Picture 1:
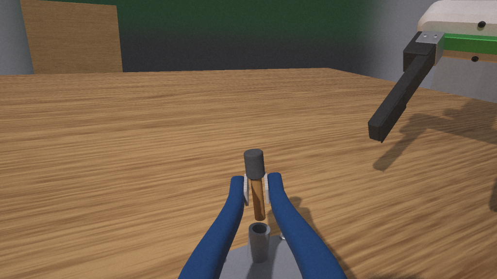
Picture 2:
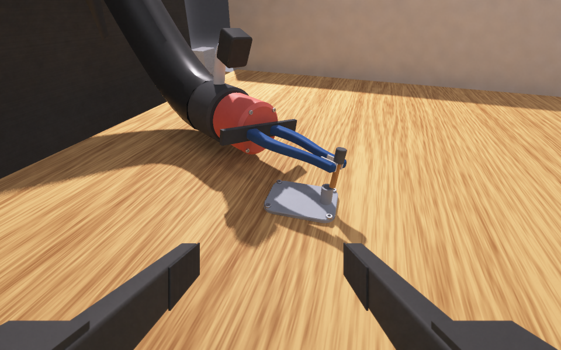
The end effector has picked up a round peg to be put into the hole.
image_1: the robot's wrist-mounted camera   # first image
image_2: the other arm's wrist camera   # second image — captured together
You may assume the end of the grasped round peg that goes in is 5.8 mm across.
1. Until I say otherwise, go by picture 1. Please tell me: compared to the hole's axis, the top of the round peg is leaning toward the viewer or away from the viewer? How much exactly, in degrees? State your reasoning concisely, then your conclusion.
Bottom at (260, 217)
30 mm back along its center line: (254, 167)
If it were straight, that would be at (264, 167)
The difference has a component of 0.0 px away from the viewer
At about 0.86 px/mm, that's 0.0 / 0.86 = 0.0 mm
Its top leans asin(0.0 / 30) = 0° that way
Answer: 0°
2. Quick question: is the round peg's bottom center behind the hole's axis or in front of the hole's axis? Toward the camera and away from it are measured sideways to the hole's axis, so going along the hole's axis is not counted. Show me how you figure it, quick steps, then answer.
Picture 1: bottom at (260, 217), hole at (259, 228)
Picture 2: bottom at (332, 186), hole at (327, 187)
Let g be the gap along the axis, d the offset away from picture 1's camera, and s the offset to the right in picture 1
s ≈ 0.0 mm
In picture 1 it looks 5.6 mm out along the axis: 0.81 g + 0.59 d = 5.6
In picture 2 it looks 0.8 mm out along the axis: 0.83 g - 0.34 d - 0.45 s = 0.8
Solving: g = 3.1 mm, d = 5.2 mm
Answer: behind
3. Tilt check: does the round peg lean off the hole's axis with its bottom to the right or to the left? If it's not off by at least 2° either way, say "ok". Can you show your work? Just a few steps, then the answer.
Bottom at (260, 217)
30 mm back along its center line: (254, 167)
If it were straight, that would be at (264, 167)
The difference has a component of 9.1 px to the left
At about 1.99 px/mm, that's 9.1 / 1.99 = 4.6 mm
Its top leans asin(4.6 / 30) = 9° that way, so its bottom points to the right
Answer: right
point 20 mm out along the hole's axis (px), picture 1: (261, 195)
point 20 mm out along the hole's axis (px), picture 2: (329, 169)
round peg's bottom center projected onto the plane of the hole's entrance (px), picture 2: (331, 189)
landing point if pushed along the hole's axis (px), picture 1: (259, 222)
